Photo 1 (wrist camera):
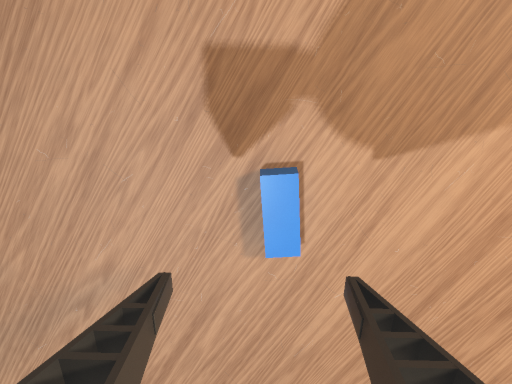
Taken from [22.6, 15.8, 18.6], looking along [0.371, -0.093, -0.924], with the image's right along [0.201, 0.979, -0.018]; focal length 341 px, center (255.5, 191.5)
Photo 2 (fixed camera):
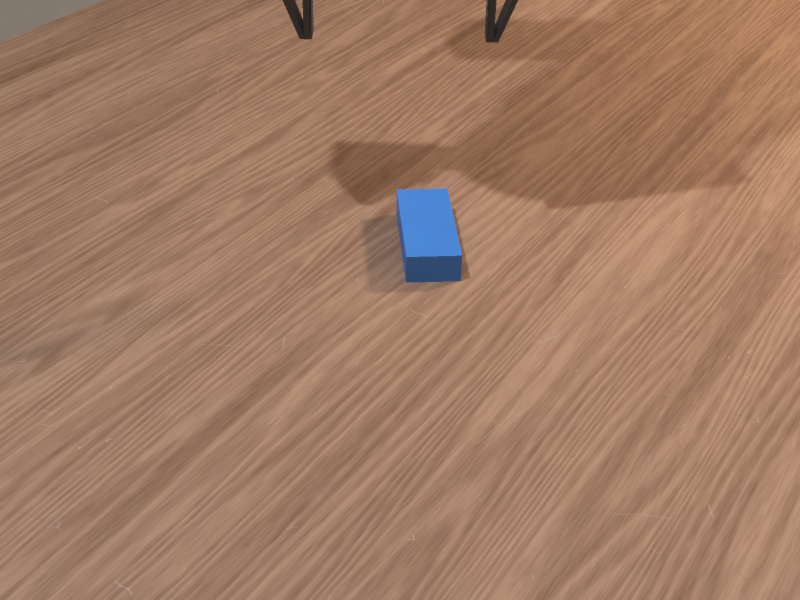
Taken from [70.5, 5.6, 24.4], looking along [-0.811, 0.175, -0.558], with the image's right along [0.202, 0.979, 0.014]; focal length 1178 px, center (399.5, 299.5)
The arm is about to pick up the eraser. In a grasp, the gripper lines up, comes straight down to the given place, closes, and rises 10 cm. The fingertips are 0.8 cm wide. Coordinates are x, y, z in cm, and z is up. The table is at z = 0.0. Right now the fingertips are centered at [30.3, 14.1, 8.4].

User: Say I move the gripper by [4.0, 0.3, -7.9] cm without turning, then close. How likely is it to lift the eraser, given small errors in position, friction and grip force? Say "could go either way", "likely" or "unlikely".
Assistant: could go either way
